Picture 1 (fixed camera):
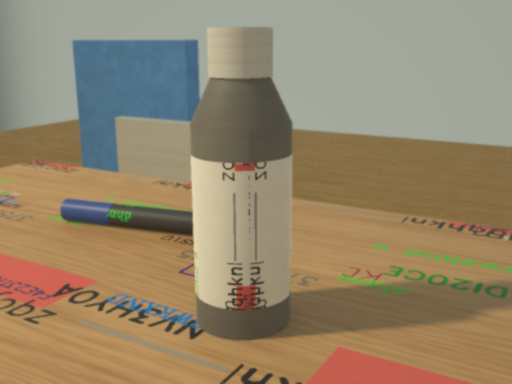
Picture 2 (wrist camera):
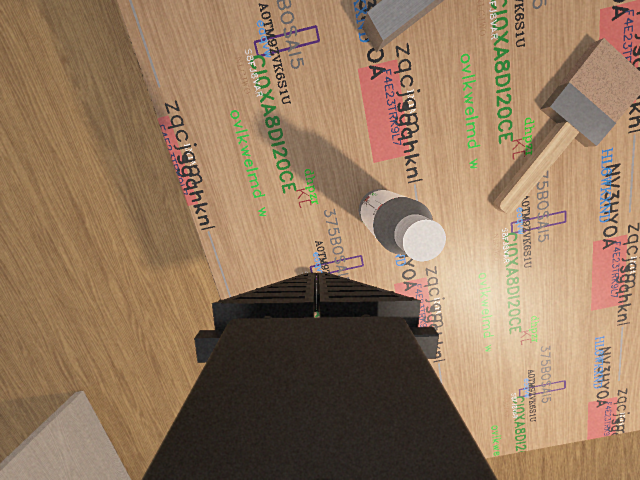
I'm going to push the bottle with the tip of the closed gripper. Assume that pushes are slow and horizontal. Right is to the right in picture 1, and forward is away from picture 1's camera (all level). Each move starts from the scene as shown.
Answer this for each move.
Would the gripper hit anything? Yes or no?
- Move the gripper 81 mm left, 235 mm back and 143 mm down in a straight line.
Yes
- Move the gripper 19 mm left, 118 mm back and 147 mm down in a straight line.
Yes
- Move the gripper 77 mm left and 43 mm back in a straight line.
No
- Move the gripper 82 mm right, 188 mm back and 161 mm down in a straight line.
Yes
